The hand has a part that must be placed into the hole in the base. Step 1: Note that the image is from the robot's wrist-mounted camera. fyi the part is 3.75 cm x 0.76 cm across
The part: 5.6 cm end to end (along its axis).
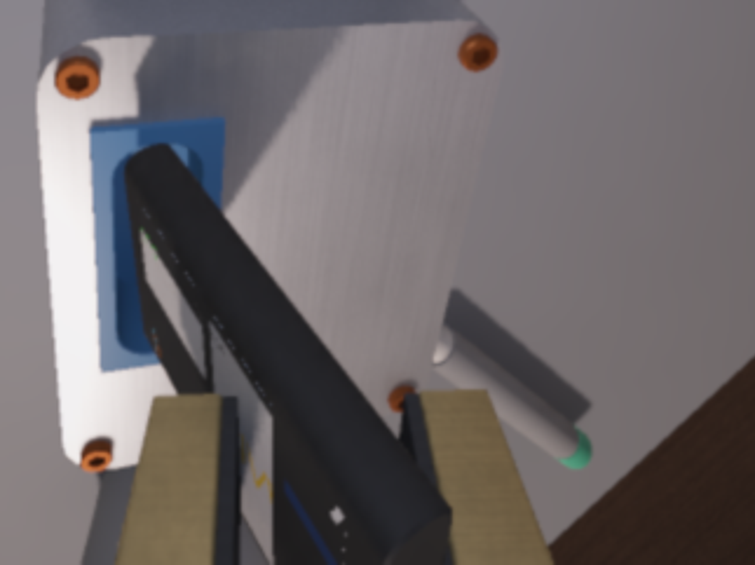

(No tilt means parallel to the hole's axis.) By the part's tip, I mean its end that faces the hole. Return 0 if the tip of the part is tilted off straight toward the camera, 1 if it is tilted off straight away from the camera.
0
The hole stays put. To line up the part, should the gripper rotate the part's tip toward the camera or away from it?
Rotate the tip 2° away from the camera.
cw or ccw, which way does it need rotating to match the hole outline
cw
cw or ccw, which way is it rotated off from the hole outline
ccw
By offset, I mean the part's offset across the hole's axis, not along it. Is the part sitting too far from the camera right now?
No
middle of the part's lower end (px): (157, 246)
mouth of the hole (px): (158, 257)
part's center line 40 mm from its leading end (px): (310, 487)
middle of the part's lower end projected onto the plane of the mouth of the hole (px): (154, 222)
